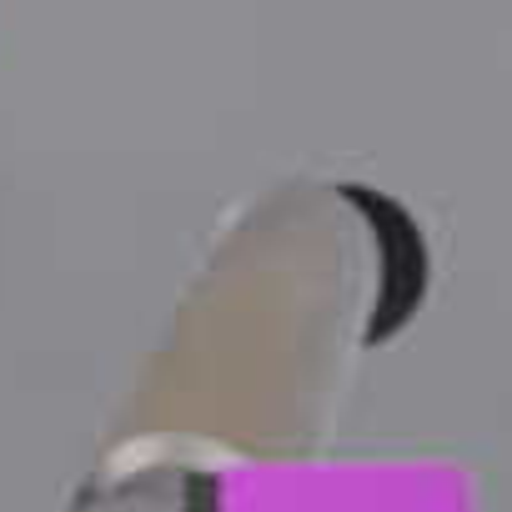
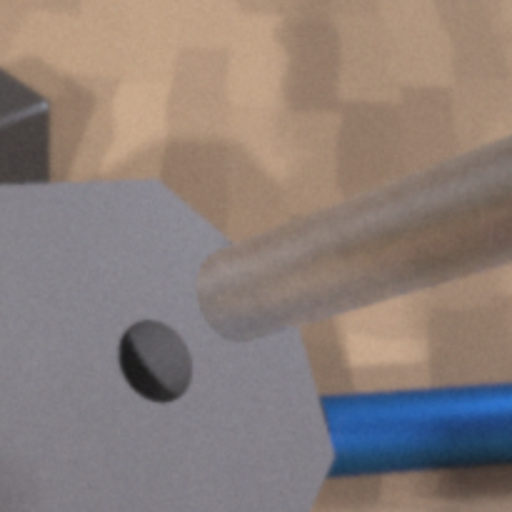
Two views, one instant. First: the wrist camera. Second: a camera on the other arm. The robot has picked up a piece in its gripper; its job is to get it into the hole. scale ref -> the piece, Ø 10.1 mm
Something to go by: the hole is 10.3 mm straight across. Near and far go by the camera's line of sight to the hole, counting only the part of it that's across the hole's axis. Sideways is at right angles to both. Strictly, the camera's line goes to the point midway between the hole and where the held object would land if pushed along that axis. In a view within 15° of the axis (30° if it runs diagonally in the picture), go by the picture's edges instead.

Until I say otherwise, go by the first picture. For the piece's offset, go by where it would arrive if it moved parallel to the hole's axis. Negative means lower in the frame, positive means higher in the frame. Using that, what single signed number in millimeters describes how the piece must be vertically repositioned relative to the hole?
-2 mm
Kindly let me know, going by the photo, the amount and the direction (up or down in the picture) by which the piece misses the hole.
Up, 2 mm
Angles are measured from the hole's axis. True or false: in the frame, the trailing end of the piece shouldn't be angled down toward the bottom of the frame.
True
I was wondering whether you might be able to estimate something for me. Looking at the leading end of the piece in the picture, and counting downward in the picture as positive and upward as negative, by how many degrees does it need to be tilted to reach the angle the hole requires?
+8°
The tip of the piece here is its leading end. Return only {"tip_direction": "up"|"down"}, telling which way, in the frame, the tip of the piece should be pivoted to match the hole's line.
{"tip_direction": "down"}
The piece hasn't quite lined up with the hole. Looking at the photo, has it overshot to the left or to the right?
It has overshot to the left.
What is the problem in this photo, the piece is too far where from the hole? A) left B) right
A
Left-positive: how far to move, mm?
-2 mm
